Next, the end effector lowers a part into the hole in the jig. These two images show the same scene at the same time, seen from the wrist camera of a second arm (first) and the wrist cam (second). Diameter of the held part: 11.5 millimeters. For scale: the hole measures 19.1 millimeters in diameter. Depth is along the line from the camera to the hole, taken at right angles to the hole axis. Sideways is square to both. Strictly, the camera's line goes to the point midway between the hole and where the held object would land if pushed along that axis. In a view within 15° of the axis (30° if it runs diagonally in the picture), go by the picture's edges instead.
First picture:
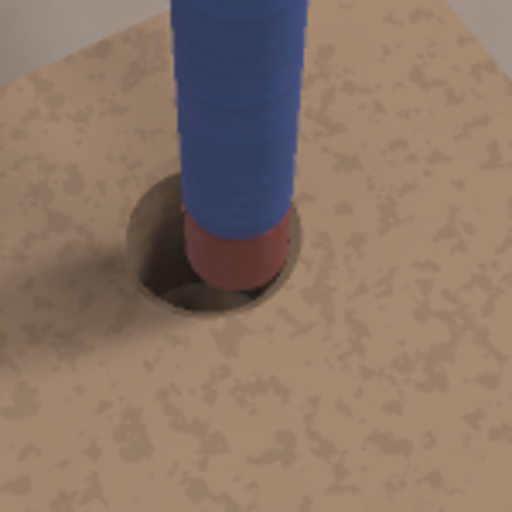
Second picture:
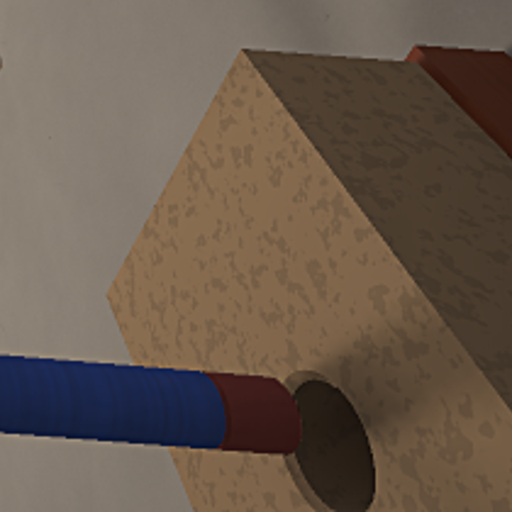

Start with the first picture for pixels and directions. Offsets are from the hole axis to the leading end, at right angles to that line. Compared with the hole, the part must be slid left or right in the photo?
Left
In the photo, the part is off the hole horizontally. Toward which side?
The right side
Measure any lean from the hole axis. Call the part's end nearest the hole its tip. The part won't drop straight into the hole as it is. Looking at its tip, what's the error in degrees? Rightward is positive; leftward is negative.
+1.7°
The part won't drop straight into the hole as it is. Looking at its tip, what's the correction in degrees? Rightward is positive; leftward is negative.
-1.7°
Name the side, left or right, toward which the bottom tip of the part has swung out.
right
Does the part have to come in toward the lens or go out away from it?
out
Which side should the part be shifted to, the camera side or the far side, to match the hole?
The far side, 4 mm.
